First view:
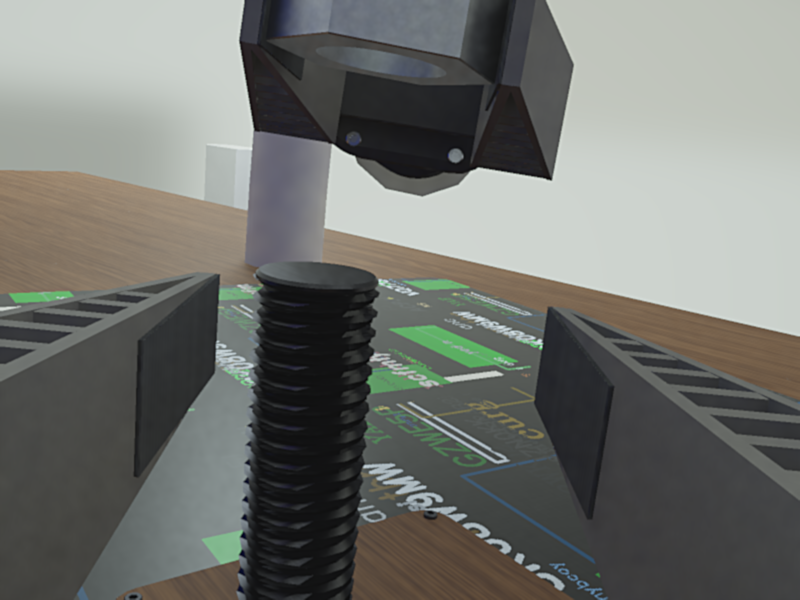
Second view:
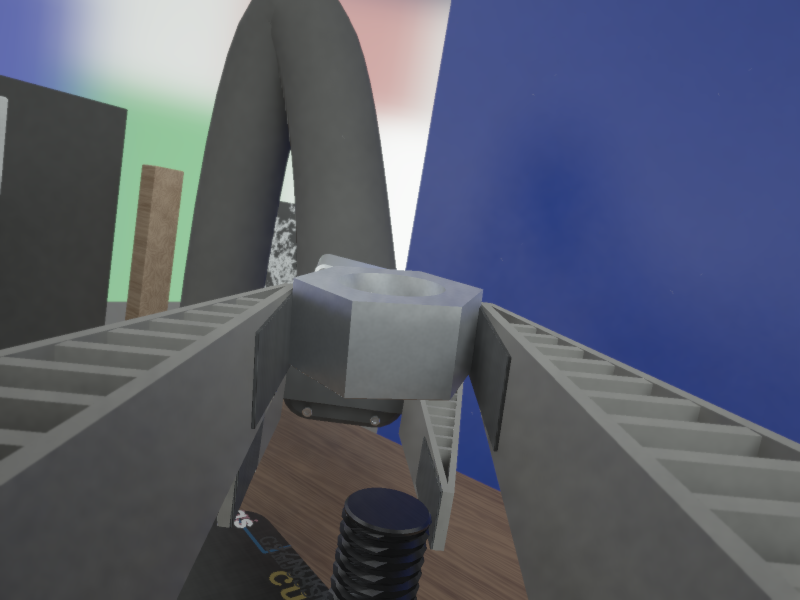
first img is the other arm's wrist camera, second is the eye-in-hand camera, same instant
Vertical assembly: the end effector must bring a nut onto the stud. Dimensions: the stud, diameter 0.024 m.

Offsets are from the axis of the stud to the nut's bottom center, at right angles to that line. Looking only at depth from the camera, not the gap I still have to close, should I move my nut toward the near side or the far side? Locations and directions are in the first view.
Toward the near side.

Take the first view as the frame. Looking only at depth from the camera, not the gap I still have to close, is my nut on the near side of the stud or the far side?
It's on the far side.

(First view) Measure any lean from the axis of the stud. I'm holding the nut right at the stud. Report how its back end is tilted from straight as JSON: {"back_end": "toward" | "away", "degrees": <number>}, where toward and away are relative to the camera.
{"back_end": "away", "degrees": 5}

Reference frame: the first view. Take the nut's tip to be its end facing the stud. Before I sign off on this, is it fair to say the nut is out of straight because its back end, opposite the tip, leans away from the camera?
Yes

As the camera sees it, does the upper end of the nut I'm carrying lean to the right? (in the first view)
Yes

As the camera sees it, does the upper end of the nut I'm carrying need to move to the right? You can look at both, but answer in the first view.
No

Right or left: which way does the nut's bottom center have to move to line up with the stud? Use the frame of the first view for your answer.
Left

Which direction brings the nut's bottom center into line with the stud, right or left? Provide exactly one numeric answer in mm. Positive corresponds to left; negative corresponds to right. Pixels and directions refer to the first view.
9
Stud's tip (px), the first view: (318, 272)
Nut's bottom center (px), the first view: (381, 62)
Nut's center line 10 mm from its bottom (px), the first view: (390, 8)
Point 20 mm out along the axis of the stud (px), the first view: (325, 164)
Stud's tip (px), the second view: (388, 507)
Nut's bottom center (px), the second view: (383, 367)
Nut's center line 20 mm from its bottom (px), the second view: (391, 285)
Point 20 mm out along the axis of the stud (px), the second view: (401, 435)
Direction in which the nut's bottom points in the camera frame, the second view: [-0.10, 0.97, 0.22]
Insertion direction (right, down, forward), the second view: [-0.17, 0.98, 0.13]
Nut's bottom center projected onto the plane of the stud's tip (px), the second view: (357, 521)
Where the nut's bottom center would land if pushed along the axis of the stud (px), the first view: (364, 267)

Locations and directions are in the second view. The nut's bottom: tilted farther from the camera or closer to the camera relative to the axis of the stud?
Farther

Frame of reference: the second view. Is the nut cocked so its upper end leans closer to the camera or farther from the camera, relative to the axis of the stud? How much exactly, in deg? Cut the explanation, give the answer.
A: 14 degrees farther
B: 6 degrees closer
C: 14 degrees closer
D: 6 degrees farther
B

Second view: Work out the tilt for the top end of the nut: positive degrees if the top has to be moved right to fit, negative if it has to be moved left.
+4°

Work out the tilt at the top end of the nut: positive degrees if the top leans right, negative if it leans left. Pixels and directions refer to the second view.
-4°
